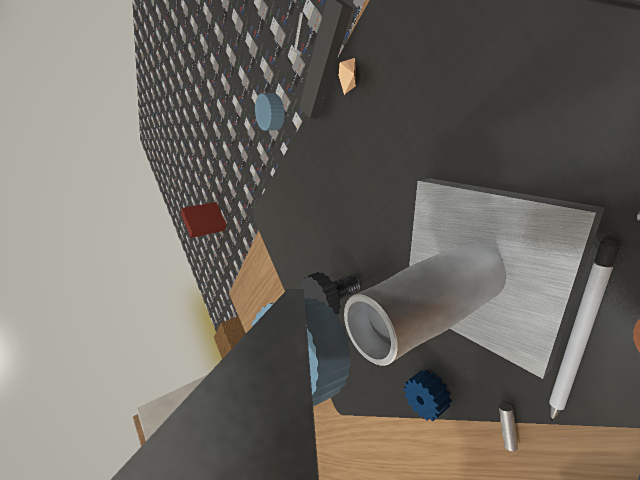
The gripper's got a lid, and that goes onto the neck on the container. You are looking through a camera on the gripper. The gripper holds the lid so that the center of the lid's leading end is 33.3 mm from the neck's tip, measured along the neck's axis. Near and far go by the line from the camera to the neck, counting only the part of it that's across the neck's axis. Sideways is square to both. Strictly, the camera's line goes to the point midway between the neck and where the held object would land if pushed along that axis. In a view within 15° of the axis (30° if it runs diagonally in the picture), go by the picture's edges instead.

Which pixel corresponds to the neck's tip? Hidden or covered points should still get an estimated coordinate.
(367, 330)

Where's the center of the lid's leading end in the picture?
(312, 347)

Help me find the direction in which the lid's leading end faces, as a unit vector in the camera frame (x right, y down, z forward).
[0.67, 0.03, 0.74]

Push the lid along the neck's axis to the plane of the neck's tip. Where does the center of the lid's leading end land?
(370, 316)

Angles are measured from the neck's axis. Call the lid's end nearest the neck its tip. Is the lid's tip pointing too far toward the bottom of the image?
Yes

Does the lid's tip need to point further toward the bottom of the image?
No

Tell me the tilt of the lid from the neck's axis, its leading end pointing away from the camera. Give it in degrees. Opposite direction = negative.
18

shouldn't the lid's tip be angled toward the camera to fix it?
yes

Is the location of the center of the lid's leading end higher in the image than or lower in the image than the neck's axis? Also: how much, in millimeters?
Higher, 4.8 mm

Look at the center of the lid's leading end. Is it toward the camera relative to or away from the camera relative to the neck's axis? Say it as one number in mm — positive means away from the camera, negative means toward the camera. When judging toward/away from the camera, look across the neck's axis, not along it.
-7.2

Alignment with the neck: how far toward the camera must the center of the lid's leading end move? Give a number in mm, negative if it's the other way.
-7.2
